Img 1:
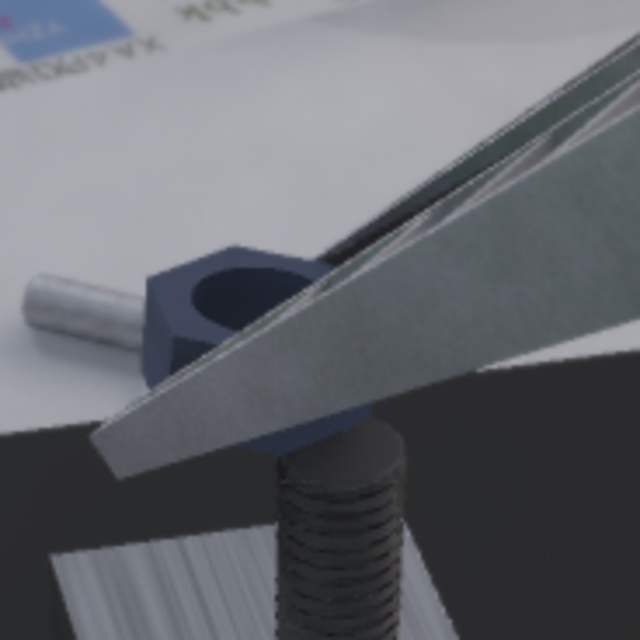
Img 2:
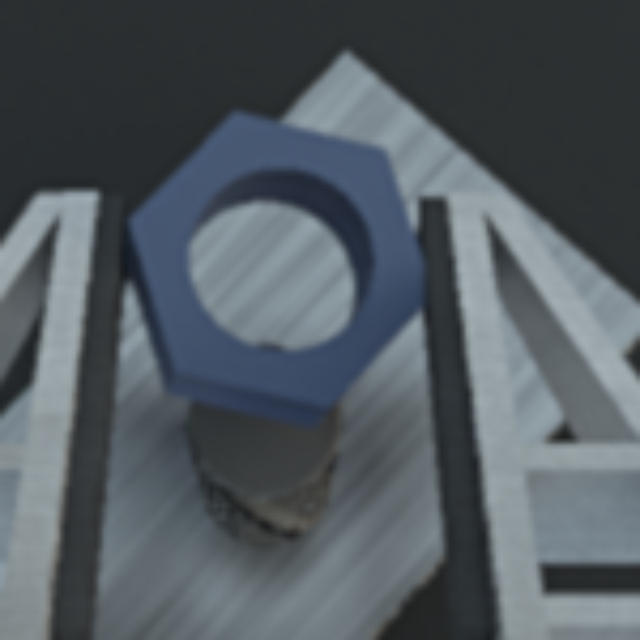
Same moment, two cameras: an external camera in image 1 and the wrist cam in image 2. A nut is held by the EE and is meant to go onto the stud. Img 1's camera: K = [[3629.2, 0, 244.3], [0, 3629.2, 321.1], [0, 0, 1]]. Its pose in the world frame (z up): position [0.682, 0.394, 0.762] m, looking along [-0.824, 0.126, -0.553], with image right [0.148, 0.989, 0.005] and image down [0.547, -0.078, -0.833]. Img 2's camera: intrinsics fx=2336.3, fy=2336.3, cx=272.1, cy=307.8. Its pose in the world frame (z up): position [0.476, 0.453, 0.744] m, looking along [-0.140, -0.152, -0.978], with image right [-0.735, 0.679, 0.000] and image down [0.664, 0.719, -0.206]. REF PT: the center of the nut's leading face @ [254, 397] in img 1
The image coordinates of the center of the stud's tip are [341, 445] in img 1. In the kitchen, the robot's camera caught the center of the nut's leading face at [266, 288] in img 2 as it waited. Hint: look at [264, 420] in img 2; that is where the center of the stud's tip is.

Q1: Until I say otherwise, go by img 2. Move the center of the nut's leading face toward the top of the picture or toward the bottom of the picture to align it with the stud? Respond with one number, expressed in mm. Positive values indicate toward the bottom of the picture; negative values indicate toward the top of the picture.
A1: 8.1

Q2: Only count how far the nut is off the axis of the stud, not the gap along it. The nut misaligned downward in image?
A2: No

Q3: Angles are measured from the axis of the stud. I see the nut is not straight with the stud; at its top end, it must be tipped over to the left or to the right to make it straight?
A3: It must be tipped to the left.

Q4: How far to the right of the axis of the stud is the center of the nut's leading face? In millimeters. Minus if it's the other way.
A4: 0.1
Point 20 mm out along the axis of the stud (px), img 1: [347, 222]
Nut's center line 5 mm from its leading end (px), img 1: [259, 340]
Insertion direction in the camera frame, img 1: [0.00, 0.83, 0.55]
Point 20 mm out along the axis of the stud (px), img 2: [263, 360]
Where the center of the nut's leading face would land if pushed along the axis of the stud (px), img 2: [266, 292]
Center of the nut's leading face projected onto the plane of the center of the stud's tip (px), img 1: [254, 409]

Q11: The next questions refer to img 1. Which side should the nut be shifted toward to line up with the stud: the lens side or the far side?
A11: the lens side

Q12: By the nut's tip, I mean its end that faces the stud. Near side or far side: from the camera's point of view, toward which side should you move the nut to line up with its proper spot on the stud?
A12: Near side
